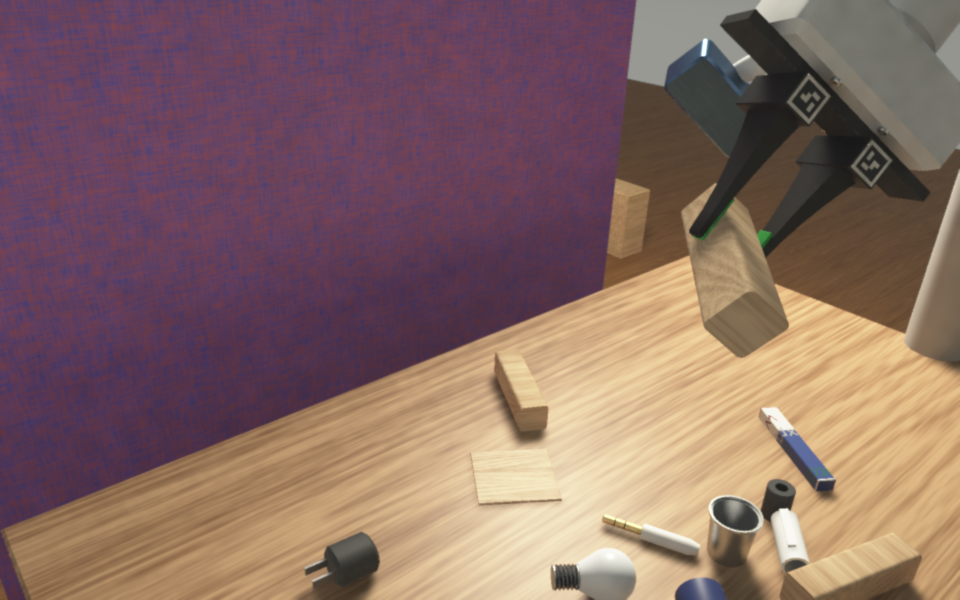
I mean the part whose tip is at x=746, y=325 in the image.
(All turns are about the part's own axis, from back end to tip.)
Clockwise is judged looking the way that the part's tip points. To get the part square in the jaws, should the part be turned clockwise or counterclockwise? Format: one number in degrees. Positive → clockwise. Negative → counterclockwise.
0.8
